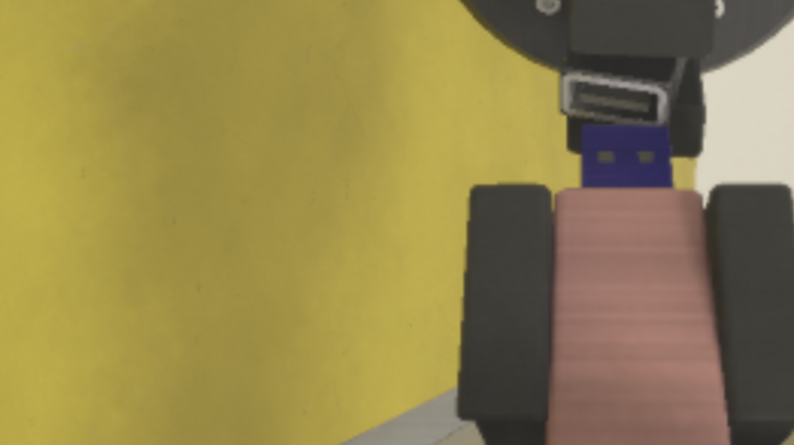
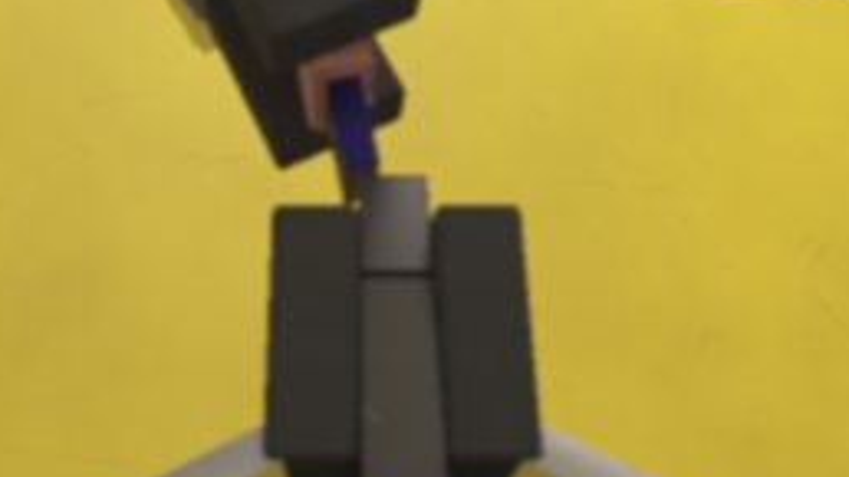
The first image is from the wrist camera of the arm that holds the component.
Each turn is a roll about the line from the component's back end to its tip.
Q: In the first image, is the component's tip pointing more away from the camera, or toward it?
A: away
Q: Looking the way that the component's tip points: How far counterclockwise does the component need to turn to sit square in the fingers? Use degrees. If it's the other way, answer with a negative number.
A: 0.4
